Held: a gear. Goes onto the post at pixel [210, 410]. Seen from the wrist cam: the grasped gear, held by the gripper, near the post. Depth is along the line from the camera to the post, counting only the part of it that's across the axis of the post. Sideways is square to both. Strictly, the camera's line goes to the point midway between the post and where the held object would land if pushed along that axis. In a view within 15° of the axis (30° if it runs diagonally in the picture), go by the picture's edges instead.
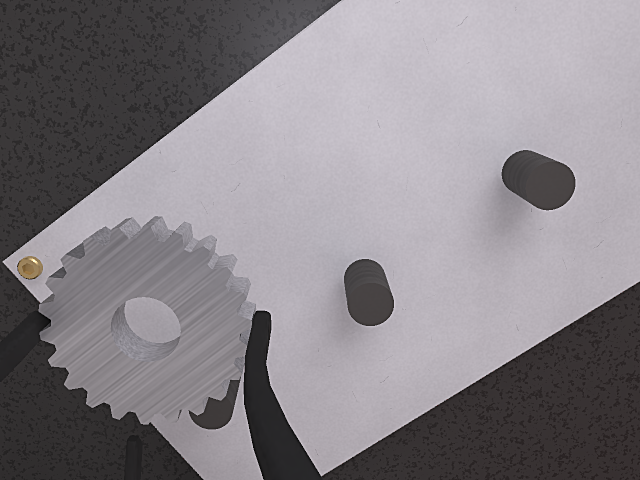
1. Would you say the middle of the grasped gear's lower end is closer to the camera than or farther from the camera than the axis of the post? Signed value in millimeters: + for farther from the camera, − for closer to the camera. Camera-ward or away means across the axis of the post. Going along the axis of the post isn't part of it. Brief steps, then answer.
Leading end at x=157, y=313, post at x=210, y=410
Gap along the axis ≈ 17.1 mm
Pushed straight on, it lands at x=175, y=283
Its miss has a component of 105.5 px closer to the camera
Scale that way ≈ 3.74 px/mm
Offset = 105.5 / 3.74 = 28.2 mm
=> -28.2

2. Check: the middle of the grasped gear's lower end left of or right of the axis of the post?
left

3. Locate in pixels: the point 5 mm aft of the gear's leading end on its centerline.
x=150, y=322

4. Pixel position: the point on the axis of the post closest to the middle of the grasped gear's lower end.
x=198, y=453
